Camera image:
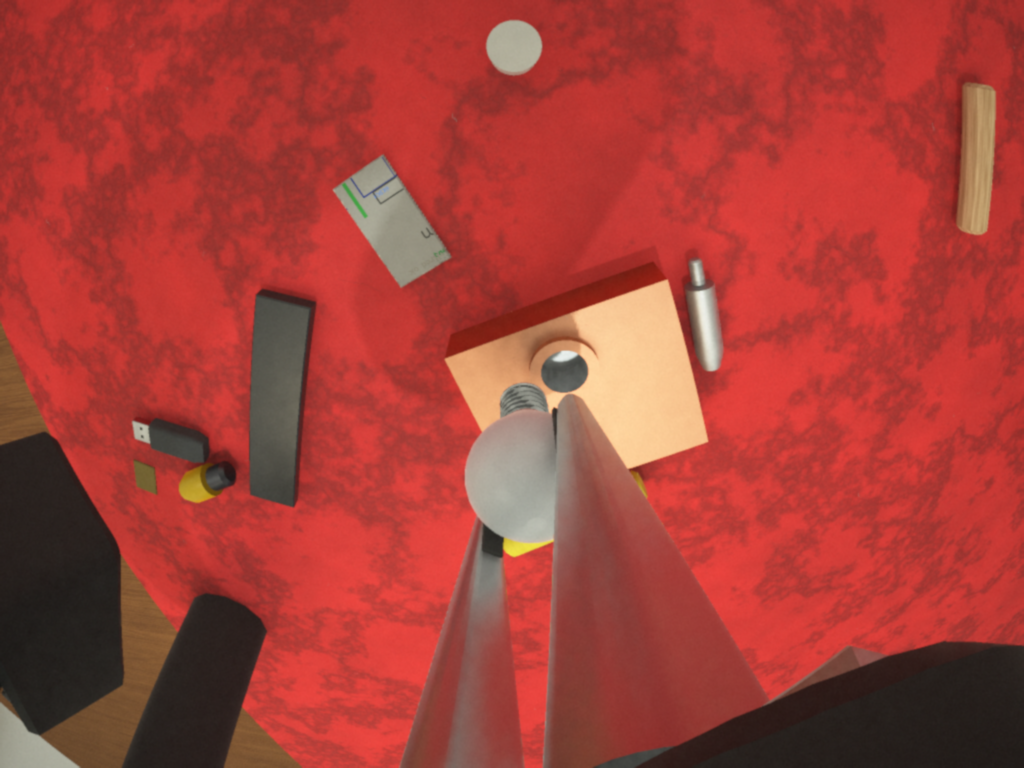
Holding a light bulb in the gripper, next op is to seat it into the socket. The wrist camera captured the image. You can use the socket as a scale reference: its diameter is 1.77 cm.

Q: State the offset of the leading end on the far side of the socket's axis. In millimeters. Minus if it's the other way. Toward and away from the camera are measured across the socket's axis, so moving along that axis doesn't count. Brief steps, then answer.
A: Leading end at (523, 401), socket at (564, 372)
Gap along the axis ≈ 13.1 mm
Pushed straight in, it lands at (522, 382)
Its miss has a component of 6.1 px away from the camera
Scale that way ≈ 2.36 px/mm
Offset = 6.1 / 2.36 = 2.6 mm
Answer: 2.6

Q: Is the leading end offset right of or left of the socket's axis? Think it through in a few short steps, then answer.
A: Leading end at (523, 401), socket at (564, 372)
Gap along the axis ≈ 13.1 mm
Pushed straight in, it lands at (522, 382)
Its miss has a component of 43.1 px left
Scale that way ≈ 2.71 px/mm
Offset = 43.1 / 2.71 = 15.9 mm
Answer: Left

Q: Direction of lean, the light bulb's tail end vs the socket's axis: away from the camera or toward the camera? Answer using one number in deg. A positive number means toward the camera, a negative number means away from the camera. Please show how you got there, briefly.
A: If it were straight, the light bulb would be seen about 32° from end-on
It's seen about 34° from end-on
Its tail end leans 34 - 32 = 2° away from the camera, so its leading end points toward the camera
Answer: -2

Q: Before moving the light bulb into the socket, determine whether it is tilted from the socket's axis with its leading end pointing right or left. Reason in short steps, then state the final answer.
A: Leading end at (523, 401)
50 mm back along its center line: (534, 502)
If it were straight, that would be at (526, 497)
The difference has a component of 7.2 px right
At about 3.63 px/mm, that's 7.2 / 3.63 = 2.0 mm
Its tail end leans asin(2.0 / 50) = 2° that way, so its leading end points left
Answer: Left
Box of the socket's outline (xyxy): [540, 350, 588, 393]
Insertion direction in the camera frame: [0.00, -0.50, 0.87]
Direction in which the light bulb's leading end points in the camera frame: [-0.04, -0.53, 0.85]
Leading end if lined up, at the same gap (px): (567, 390)
